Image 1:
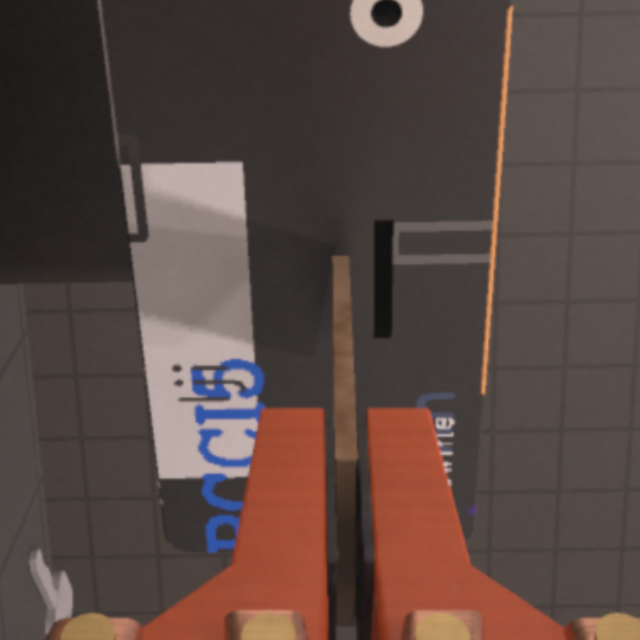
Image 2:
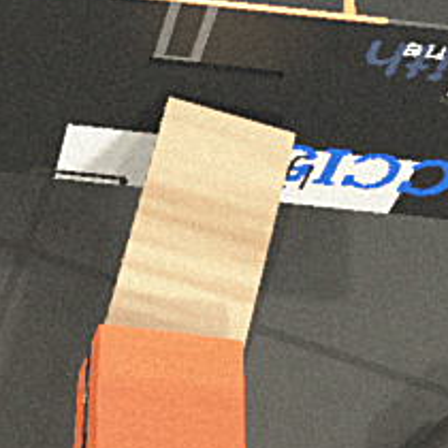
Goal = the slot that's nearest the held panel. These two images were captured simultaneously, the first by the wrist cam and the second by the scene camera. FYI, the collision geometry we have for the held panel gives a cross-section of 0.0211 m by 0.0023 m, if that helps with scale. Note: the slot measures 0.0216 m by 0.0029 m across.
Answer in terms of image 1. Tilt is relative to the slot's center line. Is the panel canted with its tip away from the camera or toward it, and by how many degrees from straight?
Tip away from the camera, 11°
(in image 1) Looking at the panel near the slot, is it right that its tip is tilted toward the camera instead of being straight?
No
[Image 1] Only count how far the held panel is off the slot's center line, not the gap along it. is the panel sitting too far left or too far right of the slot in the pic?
too far left
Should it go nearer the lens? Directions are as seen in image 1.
Yes
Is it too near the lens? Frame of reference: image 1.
No
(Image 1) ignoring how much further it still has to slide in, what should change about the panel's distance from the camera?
make it closer
